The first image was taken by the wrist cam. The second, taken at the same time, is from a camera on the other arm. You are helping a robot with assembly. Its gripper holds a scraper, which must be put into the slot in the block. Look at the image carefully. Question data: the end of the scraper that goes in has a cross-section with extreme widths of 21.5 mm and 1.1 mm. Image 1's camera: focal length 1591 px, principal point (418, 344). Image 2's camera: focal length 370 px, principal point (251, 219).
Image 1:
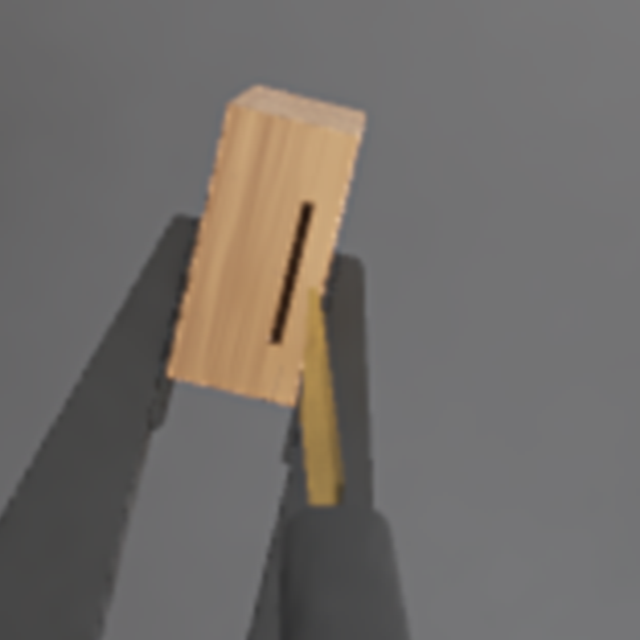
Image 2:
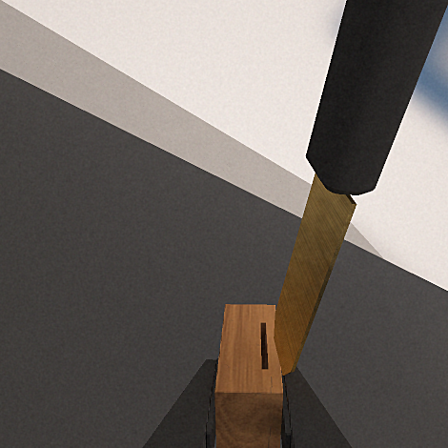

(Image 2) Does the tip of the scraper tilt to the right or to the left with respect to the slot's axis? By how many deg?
9° left
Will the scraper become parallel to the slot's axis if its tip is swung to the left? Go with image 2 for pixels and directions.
No
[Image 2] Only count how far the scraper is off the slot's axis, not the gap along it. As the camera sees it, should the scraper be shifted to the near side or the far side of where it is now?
the far side
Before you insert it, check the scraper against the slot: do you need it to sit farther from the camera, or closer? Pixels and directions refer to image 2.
Farther
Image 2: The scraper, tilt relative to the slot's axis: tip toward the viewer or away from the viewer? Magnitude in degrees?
10° away
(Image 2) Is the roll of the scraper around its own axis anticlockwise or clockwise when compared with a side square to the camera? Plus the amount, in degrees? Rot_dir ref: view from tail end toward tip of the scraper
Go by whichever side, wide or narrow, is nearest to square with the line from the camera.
27° anticlockwise
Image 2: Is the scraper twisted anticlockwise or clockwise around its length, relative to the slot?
Anticlockwise
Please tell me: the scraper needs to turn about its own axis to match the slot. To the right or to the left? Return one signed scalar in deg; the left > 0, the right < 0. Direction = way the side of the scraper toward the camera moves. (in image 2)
10
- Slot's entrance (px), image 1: (291, 273)
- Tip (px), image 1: (307, 332)
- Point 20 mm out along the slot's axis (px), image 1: (282, 298)
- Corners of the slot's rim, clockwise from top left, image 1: (302, 200), (315, 203), (281, 346), (268, 343)
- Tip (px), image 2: (278, 356)
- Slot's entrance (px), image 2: (264, 344)
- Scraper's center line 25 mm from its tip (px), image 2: (296, 300)
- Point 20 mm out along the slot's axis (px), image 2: (265, 293)
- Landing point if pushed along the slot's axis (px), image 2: (278, 361)
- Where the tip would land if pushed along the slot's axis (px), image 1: (308, 329)
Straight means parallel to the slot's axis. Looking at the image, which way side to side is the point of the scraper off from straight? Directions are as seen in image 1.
Left
